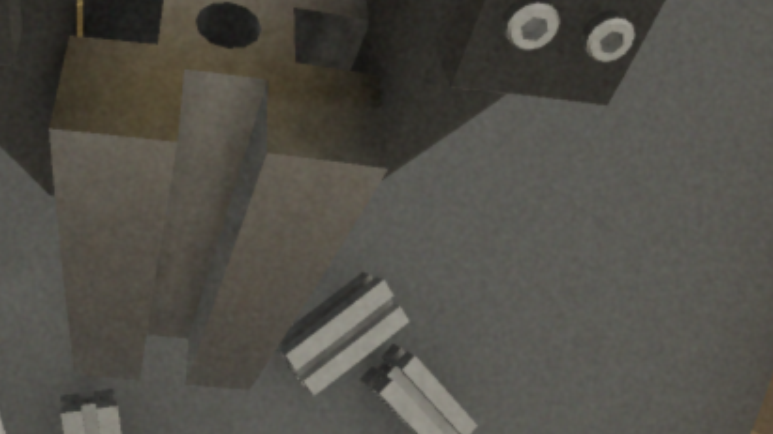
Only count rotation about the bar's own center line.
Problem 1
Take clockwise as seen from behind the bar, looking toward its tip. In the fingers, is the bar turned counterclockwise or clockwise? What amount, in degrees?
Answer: Clockwise, 5 degrees
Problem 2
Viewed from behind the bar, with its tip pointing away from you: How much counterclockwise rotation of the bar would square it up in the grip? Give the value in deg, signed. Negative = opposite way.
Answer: +5
